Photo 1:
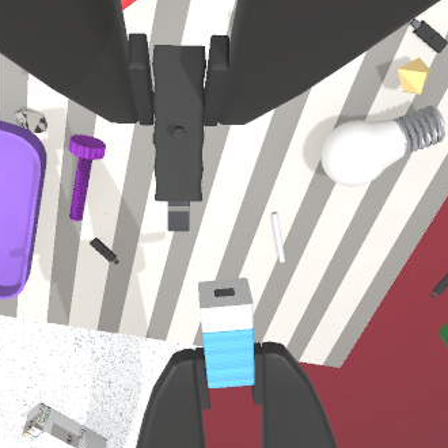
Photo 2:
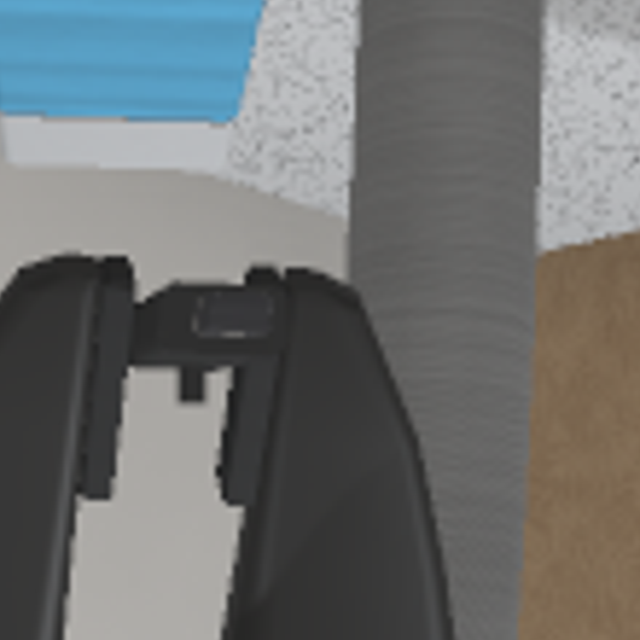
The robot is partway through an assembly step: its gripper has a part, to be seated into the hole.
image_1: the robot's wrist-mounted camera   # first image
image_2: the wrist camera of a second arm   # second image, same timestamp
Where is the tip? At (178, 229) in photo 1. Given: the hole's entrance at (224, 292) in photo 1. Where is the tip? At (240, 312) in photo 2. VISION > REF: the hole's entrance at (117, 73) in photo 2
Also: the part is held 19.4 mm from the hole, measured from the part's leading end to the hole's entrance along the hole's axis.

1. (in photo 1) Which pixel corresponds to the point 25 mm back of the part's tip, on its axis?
(179, 70)
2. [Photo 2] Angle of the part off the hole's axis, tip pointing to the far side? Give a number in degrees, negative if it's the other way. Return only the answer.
-8
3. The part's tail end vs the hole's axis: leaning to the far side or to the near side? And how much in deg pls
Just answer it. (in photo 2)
far side, 8°
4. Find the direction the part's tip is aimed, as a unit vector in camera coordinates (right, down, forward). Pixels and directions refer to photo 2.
[0.12, 0.04, -0.99]
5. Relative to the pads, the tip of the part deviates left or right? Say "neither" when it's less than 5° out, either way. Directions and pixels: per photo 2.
neither
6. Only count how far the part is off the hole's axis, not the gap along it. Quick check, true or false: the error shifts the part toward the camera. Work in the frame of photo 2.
True
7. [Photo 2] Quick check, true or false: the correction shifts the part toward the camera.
False
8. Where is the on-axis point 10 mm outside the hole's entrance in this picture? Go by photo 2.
(115, 143)
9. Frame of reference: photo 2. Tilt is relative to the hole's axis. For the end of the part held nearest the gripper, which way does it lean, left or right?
left
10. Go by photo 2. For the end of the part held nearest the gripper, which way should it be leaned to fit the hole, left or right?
right
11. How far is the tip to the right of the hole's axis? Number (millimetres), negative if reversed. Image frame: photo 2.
8.3
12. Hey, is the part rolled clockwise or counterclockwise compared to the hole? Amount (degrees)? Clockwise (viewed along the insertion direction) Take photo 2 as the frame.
0°
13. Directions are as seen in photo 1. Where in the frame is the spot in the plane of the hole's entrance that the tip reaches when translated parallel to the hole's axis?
(189, 316)
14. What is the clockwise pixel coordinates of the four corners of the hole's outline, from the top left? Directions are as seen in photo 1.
(213, 289), (233, 287), (235, 295), (214, 297)
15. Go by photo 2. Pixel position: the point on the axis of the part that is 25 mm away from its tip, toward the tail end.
(175, 339)
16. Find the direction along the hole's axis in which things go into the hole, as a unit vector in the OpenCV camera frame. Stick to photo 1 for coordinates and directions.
[0.09, 0.84, 0.53]
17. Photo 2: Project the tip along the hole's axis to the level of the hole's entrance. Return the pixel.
(273, 213)
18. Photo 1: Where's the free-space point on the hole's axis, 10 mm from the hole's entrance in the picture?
(221, 251)
